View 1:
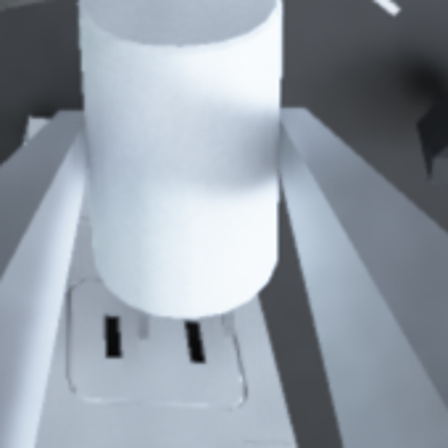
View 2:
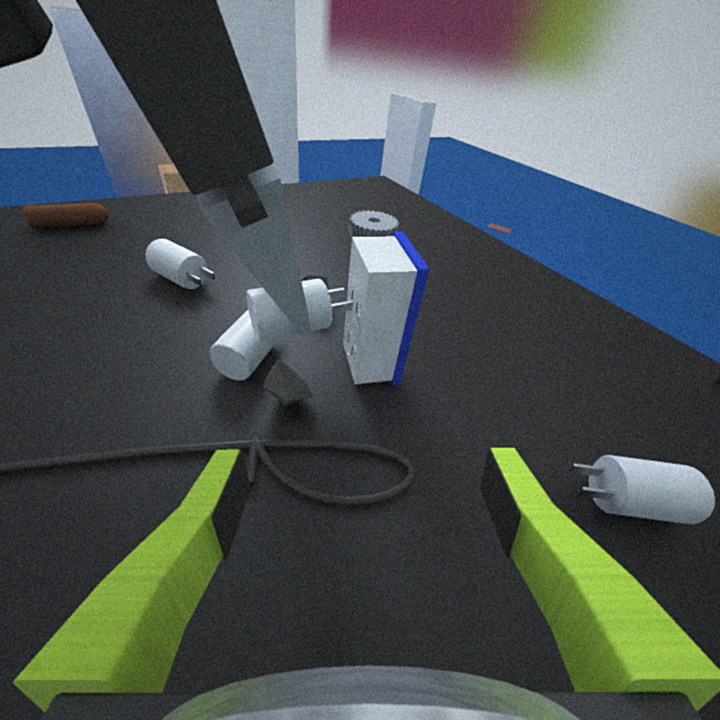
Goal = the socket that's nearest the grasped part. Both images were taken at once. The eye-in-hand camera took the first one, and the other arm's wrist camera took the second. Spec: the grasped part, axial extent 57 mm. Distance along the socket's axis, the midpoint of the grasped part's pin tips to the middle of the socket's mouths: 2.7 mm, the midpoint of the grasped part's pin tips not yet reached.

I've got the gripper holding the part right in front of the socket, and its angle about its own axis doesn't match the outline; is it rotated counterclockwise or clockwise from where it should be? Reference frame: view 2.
It's rotated 4.6° clockwise from where it should be.
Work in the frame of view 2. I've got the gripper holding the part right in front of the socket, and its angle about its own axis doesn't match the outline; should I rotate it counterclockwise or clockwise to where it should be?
Rotate it 4.6° counterclockwise.
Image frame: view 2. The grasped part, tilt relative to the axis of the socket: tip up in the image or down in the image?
up
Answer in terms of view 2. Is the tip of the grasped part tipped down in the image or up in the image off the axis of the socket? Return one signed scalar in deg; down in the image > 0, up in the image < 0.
-7.4
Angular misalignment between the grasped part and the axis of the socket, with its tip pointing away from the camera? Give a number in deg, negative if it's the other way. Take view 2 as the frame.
10.3
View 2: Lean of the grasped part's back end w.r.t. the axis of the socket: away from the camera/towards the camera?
towards
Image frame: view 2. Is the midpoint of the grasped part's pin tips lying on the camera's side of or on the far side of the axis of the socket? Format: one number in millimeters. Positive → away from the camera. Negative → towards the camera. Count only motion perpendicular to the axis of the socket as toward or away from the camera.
4
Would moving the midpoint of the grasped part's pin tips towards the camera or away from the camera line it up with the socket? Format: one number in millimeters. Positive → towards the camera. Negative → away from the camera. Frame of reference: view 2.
4
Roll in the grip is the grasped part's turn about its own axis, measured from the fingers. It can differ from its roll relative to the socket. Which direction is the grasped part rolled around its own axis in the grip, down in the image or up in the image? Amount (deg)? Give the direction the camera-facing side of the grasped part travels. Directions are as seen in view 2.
up, 2.2°
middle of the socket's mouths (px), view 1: (154, 339)
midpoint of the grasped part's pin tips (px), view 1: (185, 321)
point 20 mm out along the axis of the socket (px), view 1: (180, 232)
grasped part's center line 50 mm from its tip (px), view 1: (180, 33)
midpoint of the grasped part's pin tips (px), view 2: (348, 298)
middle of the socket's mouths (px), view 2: (354, 301)
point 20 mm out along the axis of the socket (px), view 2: (320, 303)
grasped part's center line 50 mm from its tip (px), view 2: (264, 314)
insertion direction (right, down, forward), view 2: [0.97, -0.08, 0.23]
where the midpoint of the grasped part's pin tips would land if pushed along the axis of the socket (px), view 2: (352, 298)
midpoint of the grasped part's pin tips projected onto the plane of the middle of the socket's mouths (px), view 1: (182, 334)
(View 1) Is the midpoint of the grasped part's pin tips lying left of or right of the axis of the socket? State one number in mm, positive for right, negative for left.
4
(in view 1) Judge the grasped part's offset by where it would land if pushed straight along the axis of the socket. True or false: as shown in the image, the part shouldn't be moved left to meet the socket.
False
